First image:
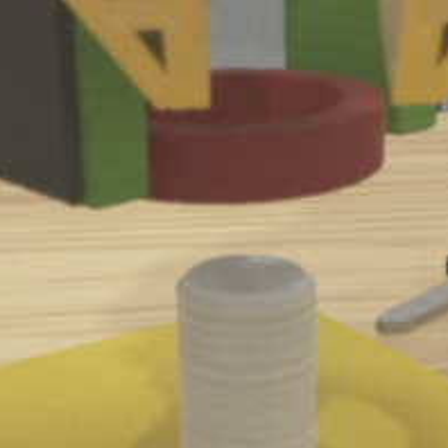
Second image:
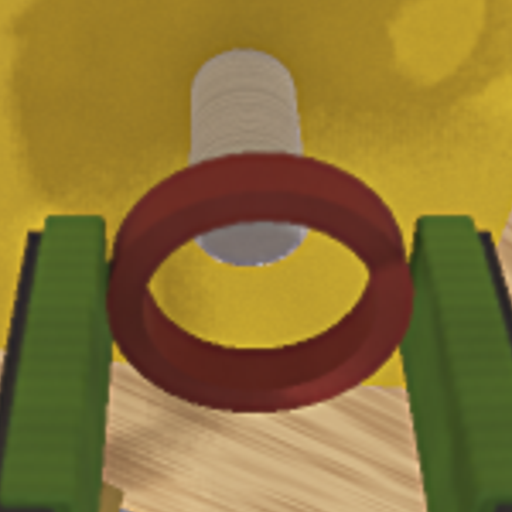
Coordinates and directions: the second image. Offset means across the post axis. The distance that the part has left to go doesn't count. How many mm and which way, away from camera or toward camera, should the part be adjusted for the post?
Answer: 3.8 mm away from the camera.
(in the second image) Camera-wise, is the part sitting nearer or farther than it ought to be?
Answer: nearer
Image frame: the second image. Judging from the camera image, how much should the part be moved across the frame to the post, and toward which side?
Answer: 0.8 mm toward the left
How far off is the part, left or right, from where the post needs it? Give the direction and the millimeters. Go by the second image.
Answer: 0.8 mm right
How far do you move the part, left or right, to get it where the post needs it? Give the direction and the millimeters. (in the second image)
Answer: 0.8 mm left
